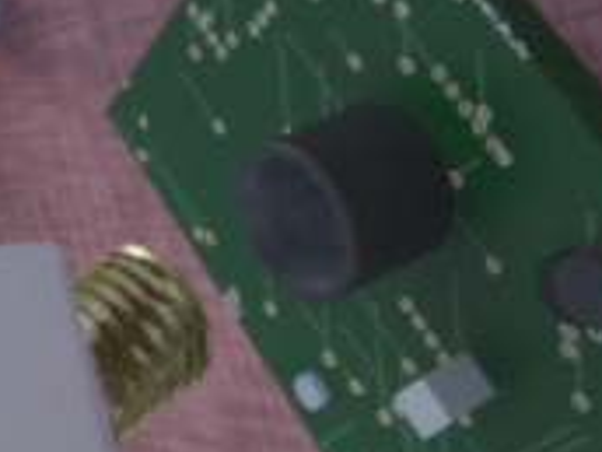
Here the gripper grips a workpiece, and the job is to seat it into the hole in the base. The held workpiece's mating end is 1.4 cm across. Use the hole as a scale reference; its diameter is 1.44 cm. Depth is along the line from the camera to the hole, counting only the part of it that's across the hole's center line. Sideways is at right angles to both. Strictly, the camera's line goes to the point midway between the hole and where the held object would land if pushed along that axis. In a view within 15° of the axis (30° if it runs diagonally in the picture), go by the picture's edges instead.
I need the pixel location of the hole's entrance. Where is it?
(291, 224)

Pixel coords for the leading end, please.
(156, 312)

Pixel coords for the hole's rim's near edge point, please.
(331, 204)

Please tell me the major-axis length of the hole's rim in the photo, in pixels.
145

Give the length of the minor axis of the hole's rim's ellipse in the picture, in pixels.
86

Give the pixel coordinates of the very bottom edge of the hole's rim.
(324, 289)

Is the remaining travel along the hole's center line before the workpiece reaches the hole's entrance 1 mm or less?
no

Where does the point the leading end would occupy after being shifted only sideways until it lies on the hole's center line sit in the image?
(117, 306)

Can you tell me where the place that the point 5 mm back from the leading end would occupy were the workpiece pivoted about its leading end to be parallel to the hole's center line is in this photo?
(113, 333)

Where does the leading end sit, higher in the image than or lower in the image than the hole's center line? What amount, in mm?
2.0 mm lower

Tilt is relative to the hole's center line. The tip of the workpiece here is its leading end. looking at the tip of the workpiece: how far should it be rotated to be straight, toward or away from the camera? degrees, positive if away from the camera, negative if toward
-7°

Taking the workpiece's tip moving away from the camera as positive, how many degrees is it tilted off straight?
7°

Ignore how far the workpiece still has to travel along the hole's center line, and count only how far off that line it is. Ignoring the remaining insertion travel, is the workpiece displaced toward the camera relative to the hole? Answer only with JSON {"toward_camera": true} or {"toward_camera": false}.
{"toward_camera": true}

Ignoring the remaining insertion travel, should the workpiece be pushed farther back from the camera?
Yes.

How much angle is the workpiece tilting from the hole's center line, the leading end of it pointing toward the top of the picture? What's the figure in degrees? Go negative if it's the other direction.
7

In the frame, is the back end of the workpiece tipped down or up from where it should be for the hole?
down
